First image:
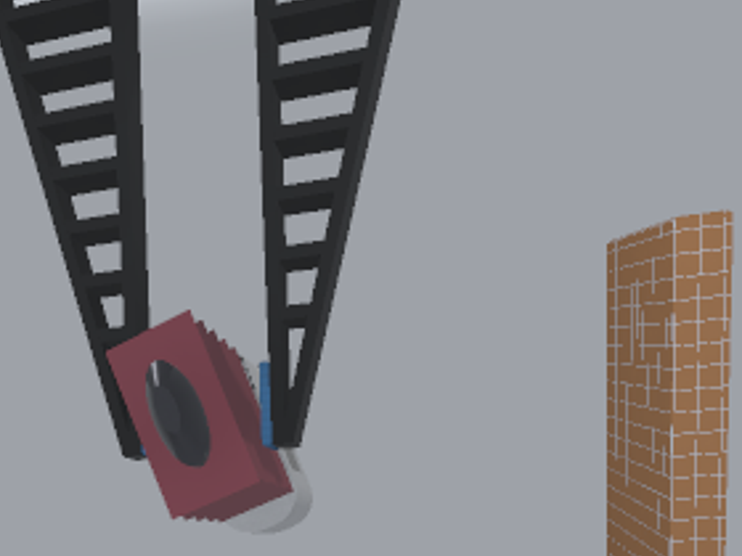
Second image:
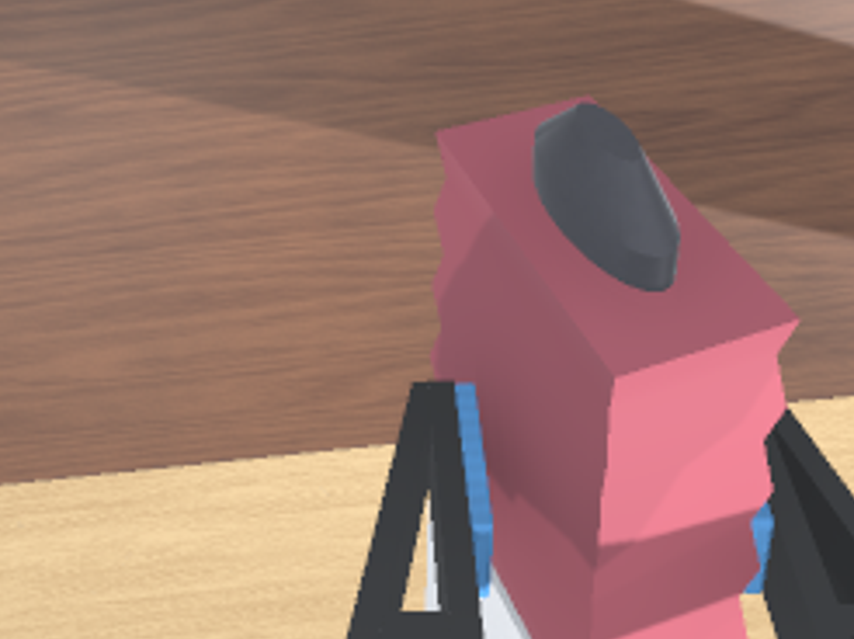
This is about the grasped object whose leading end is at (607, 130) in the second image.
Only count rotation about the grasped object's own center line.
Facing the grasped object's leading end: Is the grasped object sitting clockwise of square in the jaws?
No
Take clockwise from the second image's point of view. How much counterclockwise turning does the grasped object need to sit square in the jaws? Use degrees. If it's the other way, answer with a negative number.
-20
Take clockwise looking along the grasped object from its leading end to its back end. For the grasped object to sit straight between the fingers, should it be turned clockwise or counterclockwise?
Clockwise
